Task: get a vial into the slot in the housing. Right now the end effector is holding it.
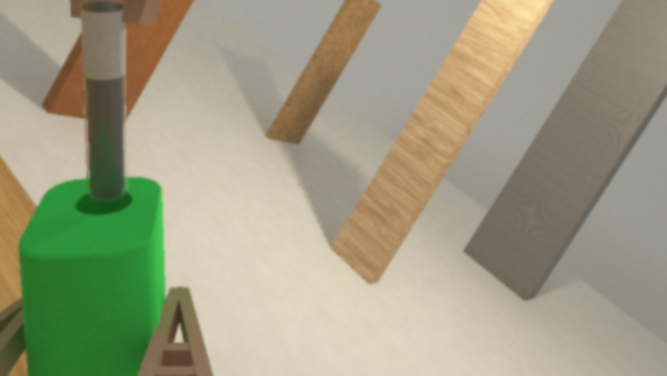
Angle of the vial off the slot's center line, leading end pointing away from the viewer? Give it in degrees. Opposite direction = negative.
6.4

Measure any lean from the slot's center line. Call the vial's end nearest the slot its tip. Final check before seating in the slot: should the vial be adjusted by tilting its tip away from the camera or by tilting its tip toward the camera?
It should be adjusted by tilting its tip 6.4° toward the camera.

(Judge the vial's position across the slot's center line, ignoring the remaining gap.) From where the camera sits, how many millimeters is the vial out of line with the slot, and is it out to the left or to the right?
0.9 mm, to the right

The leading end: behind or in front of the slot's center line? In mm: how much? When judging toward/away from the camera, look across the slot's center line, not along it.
behind, 1.5 mm
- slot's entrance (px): [103, 201]
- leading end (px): [107, 193]
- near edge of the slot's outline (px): [104, 214]
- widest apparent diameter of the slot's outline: 58 px
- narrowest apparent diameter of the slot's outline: 24 px
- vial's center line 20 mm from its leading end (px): [105, 113]
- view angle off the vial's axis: 59.4 degrees
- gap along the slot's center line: 1.3 mm
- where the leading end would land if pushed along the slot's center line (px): [107, 198]
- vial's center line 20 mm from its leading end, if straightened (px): [103, 109]
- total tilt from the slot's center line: 6.5 degrees
